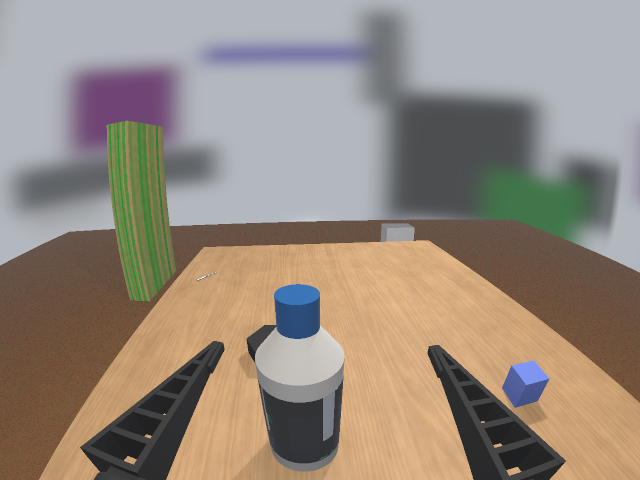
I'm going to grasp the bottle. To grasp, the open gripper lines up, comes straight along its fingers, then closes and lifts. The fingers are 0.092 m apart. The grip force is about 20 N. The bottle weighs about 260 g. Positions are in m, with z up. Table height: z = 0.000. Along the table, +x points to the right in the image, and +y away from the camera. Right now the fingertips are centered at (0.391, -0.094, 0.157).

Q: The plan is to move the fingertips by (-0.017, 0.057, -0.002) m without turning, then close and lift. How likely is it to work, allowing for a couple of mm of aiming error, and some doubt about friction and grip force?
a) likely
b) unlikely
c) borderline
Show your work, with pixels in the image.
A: Open fingertips: (224, 292) and (370, 296)
Their height above the table: 0.156 m
Way in: clear.
The fingers overlap it by 0.015 m from their tips.
Width at the pads: 0.027 m
Once gripped, the pads press on it head-on.
Weight: about 260 g
Center of mass: (301, 398)
The pads can hold that.
Answer: a

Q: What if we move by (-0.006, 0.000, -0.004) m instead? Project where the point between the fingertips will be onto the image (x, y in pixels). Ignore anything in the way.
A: (310, 358)

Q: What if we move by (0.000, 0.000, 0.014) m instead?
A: (325, 324)
